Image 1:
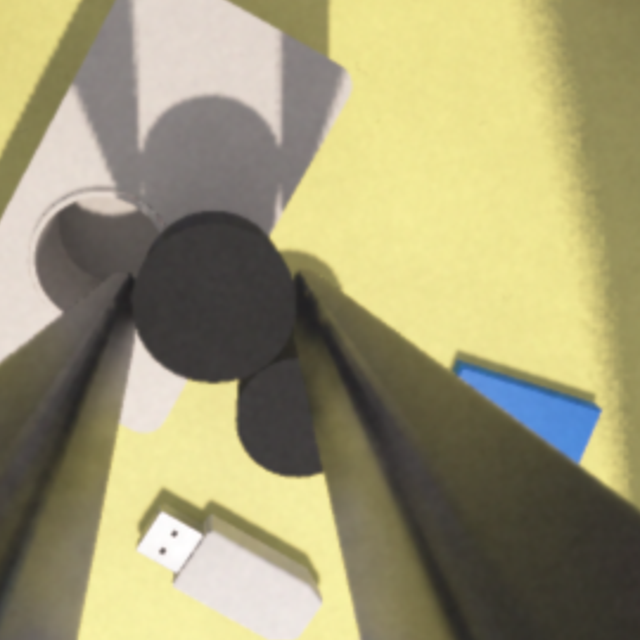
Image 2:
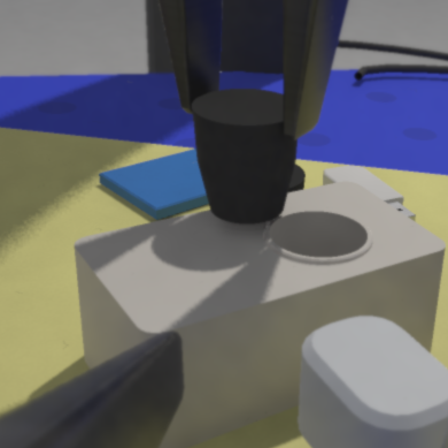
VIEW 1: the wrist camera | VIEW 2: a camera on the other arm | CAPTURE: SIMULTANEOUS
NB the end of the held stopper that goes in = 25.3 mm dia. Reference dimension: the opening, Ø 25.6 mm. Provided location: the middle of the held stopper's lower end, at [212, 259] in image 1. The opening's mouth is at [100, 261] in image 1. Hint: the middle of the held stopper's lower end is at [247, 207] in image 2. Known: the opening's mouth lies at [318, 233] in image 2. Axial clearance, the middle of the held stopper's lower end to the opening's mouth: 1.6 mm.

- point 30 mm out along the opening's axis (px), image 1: [78, 312]
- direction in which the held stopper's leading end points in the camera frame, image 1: [-0.05, -0.15, 0.99]
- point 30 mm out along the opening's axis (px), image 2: [325, 124]
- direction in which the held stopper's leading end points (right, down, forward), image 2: [-0.08, 0.88, 0.47]
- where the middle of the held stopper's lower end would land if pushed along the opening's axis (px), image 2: [247, 212]
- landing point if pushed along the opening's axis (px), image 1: [212, 257]

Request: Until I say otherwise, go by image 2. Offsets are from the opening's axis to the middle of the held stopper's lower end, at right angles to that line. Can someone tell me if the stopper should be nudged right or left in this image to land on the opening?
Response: It should be nudged right.

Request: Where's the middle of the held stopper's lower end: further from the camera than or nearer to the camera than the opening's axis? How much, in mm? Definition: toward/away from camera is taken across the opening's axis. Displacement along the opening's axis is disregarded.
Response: 10.2 mm further

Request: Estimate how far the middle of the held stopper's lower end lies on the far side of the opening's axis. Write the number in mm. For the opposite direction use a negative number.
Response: 10.2

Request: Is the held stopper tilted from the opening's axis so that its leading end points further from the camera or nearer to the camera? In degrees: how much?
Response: 0 degrees

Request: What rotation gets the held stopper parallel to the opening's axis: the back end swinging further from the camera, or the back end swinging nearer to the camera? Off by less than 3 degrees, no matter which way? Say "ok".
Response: ok

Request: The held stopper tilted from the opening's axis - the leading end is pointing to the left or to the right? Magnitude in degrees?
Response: 1 degree right

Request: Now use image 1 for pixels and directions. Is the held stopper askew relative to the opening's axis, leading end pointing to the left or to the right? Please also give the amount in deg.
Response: 1 degree left
